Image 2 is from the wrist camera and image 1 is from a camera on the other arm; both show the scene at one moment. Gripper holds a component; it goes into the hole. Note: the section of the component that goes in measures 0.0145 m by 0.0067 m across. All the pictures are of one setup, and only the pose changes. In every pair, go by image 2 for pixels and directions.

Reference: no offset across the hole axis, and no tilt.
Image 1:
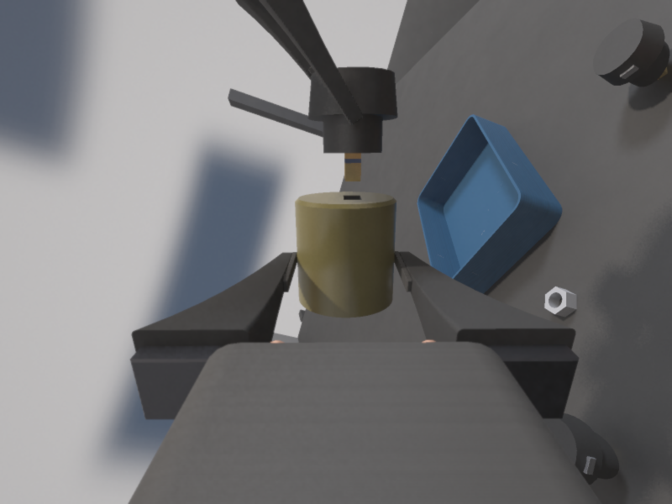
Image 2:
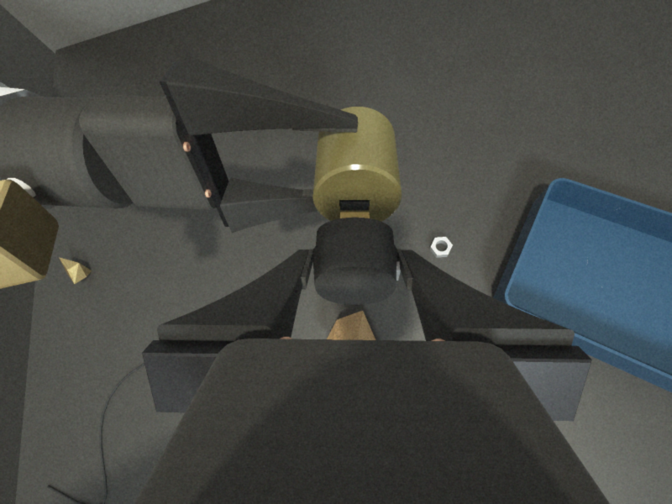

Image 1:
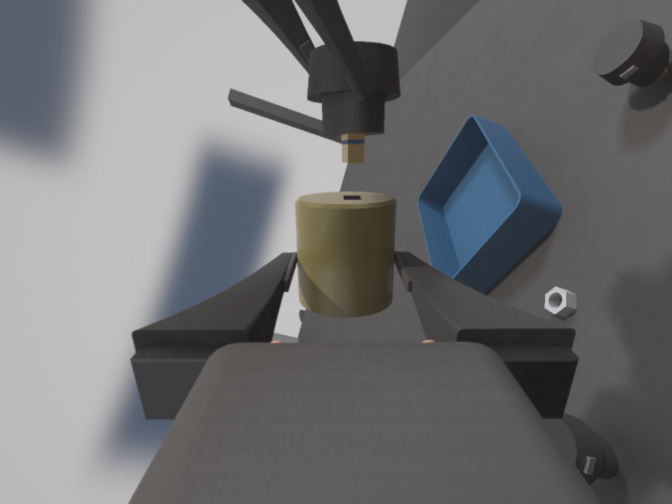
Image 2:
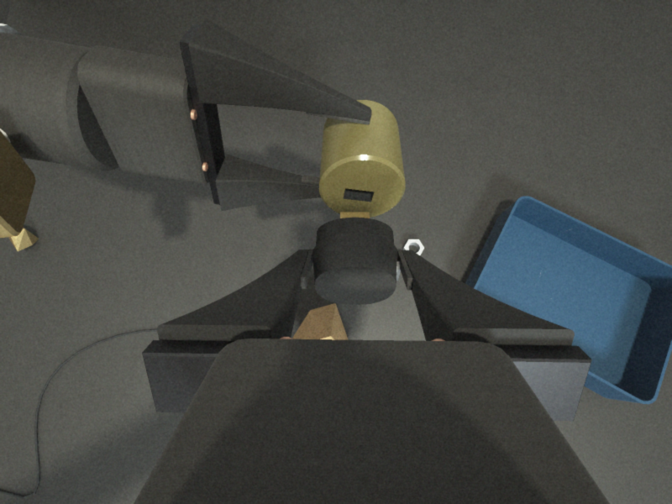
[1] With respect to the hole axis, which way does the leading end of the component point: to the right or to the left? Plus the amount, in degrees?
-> 0°
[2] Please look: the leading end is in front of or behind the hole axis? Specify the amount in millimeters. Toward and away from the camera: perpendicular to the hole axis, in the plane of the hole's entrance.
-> In front, 0.5 mm
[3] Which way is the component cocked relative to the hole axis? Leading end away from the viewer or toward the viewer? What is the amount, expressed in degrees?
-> 0°
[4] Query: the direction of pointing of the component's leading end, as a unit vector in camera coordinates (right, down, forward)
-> [0.02, -0.82, 0.58]

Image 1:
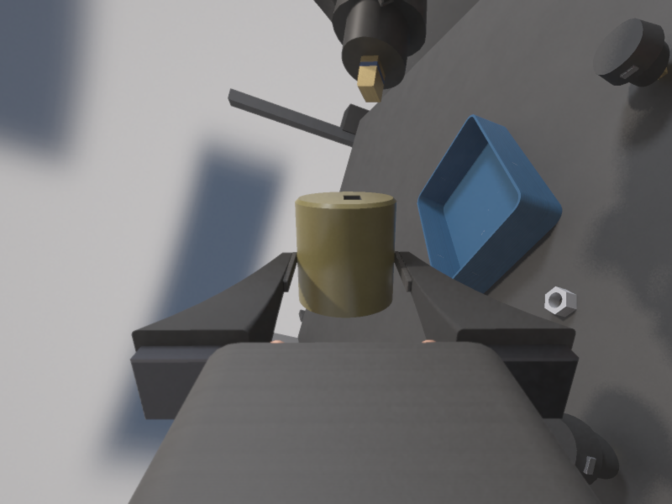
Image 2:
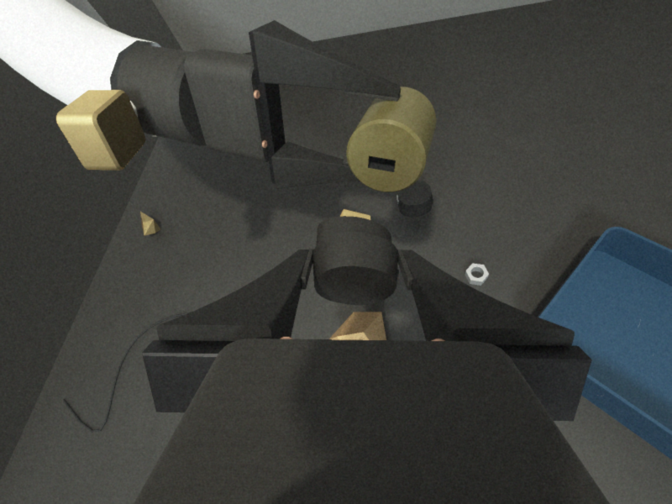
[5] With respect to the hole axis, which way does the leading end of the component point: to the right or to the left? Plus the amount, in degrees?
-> Left, 19°
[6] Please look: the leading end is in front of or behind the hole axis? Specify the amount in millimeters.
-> Behind, 7.4 mm
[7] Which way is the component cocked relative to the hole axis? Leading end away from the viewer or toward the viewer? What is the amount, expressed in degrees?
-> Toward, 4°
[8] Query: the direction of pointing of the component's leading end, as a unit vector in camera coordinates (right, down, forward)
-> [0.02, -0.82, 0.58]
